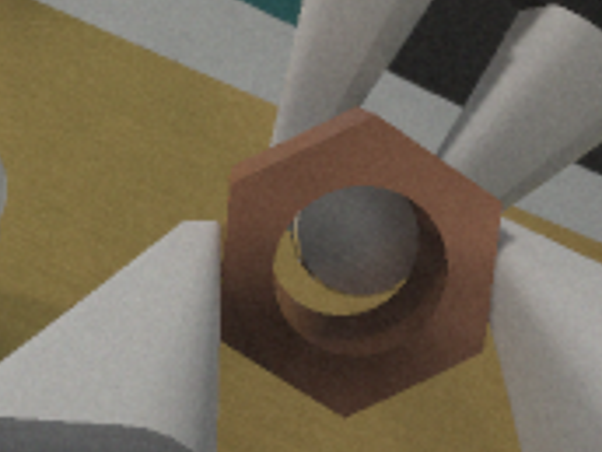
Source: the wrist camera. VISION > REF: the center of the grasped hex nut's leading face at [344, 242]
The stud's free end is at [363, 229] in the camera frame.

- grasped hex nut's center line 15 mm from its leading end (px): [359, 268]
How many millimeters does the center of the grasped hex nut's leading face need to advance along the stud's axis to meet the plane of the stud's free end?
Hard to tell when looking along the axis: about 0 to 12 mm. A side view would help.
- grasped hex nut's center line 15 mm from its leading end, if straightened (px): [355, 259]
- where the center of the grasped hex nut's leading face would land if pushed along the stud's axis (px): [343, 241]
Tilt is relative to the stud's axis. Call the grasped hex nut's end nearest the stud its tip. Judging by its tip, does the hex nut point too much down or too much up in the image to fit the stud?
up
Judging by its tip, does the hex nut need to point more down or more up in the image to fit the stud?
down
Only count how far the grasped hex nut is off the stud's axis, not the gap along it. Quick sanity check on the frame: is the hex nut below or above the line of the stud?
Below
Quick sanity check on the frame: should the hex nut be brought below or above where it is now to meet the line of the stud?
Above
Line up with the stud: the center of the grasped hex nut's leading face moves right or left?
right
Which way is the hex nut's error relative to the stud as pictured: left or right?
Left
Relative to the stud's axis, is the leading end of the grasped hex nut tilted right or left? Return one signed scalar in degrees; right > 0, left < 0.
-1.7
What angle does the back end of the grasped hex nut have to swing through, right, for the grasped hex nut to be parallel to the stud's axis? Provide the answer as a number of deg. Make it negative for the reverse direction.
-1.7
